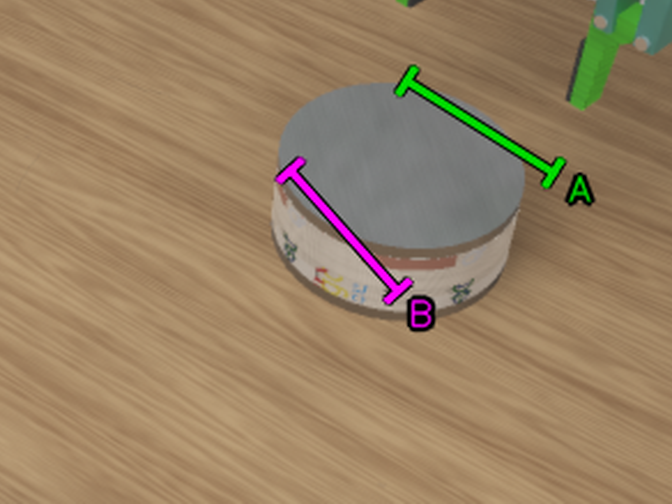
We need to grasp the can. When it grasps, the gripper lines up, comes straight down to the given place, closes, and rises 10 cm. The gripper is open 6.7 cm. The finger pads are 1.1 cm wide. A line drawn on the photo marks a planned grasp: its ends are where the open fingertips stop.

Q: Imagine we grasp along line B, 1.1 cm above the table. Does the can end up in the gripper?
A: No.
